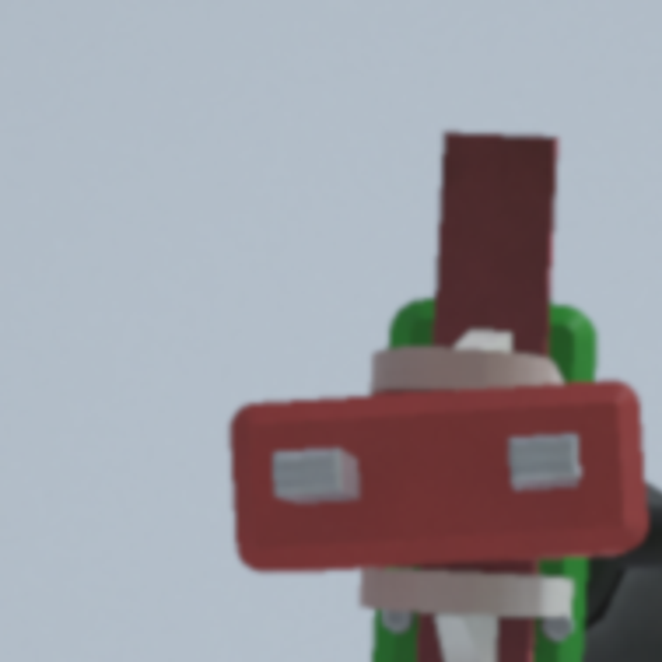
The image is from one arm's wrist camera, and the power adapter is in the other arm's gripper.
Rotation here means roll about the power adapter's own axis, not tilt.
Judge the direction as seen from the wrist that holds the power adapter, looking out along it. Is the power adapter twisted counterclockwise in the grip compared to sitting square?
no

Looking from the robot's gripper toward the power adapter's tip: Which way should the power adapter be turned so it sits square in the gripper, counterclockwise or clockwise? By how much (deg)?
6 deg counterclockwise
